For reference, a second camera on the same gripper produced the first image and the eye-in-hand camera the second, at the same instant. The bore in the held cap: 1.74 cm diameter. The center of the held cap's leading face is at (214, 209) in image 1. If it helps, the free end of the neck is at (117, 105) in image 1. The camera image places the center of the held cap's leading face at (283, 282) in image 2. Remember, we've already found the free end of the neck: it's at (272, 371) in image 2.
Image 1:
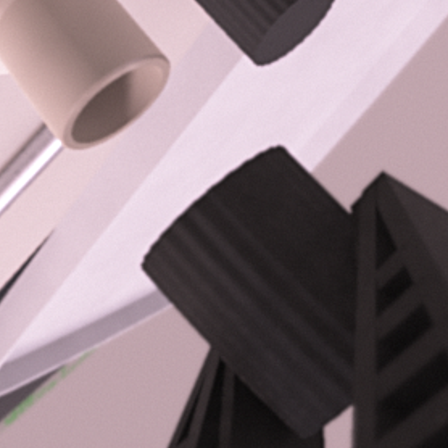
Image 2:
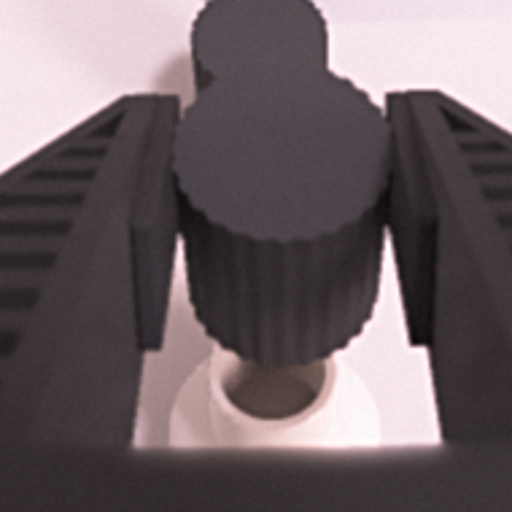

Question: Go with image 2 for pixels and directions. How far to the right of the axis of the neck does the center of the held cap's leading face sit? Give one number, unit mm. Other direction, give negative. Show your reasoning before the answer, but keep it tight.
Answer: Leading end at (283, 282), neck at (272, 371)
Gap along the axis ≈ 16.0 mm
Pushed straight on, it lands at (284, 344)
Its miss has a component of 13.0 px to the right
Scale that way ≈ 7.96 px/mm
Offset = 13.0 / 7.96 = 1.6 mm
Answer: 1.6

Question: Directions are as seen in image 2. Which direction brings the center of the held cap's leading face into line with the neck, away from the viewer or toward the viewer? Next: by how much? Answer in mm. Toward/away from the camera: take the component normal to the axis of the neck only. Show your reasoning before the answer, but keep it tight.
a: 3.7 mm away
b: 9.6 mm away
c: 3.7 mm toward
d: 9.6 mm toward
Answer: Image 2: leading end at (283, 282), neck at (272, 371)
Image 1: leading end at (214, 209), neck at (117, 105)
Let g be the gap along the axis, d the offset away from image 2's camera, and s the offset to the right in image 2
s ≈ 1.6 mm
In image 2 it looks 10.2 mm out along the axis: 0.43 g + 0.9 d - 0.01 s = 10.2
In image 1 it looks 16.3 mm out along the axis: 0.93 g + 0.31 d + 0.21 s = 16.3
Solving: g = 15.9 mm, d = 3.7 mm
Answer: c

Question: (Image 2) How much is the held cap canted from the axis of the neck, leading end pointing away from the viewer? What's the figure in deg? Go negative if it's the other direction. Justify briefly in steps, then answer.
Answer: If it were straight, the held cap would be seen about 30° from end-on
It's seen about 31° from end-on
Its back end leans 31 - 30 = 1° away from the viewer, so its leading end points toward the viewer
Answer: -1
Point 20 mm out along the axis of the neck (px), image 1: (228, 234)
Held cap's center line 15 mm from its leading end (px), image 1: (303, 303)
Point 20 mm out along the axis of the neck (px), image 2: (269, 294)
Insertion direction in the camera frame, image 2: [0.02, 0.57, 0.82]
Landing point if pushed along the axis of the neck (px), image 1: (129, 111)

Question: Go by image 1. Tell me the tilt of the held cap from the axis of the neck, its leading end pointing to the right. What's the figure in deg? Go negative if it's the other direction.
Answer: 0

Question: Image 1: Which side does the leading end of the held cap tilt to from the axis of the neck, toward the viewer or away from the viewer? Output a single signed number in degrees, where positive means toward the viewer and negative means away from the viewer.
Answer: 1
